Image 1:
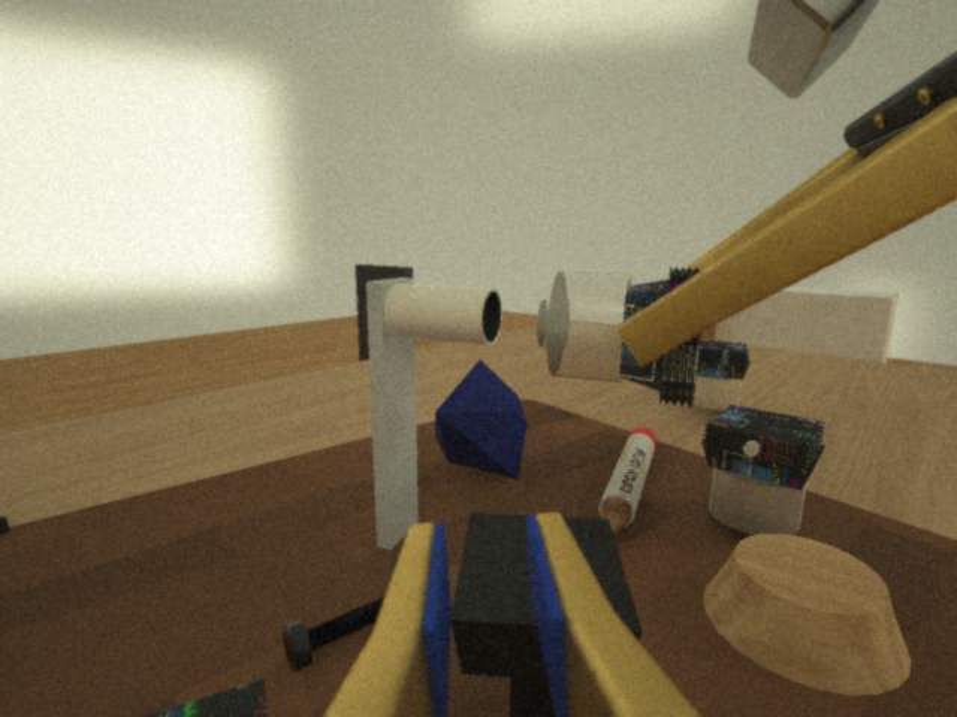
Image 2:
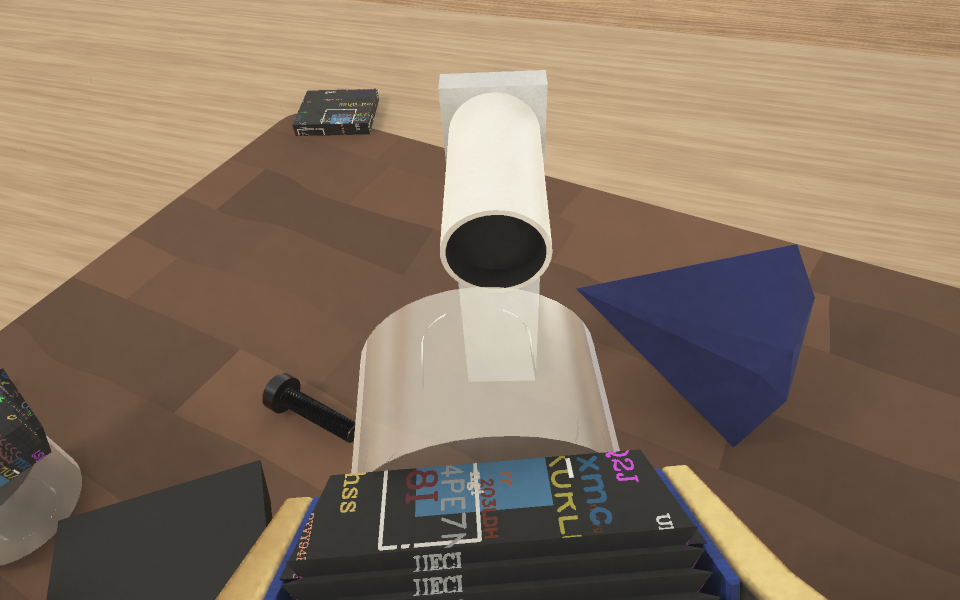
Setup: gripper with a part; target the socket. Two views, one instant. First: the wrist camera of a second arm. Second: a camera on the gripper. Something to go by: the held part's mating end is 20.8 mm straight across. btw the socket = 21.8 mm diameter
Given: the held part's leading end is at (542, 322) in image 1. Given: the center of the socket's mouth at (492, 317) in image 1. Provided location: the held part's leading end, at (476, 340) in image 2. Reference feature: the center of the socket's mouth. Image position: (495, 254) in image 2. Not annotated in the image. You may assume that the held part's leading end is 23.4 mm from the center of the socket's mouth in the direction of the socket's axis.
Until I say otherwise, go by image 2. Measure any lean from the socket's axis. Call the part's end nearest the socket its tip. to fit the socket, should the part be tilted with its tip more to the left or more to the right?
right
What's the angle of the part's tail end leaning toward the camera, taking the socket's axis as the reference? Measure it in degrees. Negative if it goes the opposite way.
0
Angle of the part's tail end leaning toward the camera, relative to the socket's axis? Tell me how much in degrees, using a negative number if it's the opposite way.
0
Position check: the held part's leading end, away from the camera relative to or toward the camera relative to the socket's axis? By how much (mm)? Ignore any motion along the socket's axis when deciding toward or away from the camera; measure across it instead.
0.3 mm away
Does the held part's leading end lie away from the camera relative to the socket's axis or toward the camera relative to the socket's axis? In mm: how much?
0.3 mm away
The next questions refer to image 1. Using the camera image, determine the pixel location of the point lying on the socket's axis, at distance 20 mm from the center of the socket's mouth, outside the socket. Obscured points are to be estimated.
(537, 320)
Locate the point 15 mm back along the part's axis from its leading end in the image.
(580, 324)
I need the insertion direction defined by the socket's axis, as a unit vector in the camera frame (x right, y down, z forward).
[-0.92, -0.09, 0.39]
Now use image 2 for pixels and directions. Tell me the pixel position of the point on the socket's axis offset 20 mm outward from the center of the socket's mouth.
(496, 325)
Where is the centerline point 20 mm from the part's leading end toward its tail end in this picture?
(483, 433)
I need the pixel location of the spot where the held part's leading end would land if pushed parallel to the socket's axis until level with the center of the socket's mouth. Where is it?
(477, 255)
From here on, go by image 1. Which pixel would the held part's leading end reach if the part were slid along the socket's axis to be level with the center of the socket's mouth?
(488, 318)
